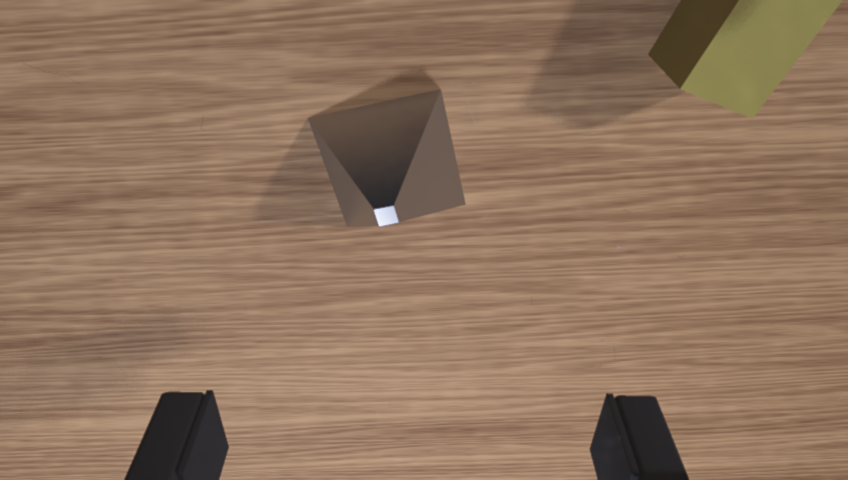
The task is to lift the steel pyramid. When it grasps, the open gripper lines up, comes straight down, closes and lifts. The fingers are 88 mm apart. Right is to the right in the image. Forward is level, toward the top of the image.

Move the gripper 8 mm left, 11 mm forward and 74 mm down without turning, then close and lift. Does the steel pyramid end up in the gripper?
No
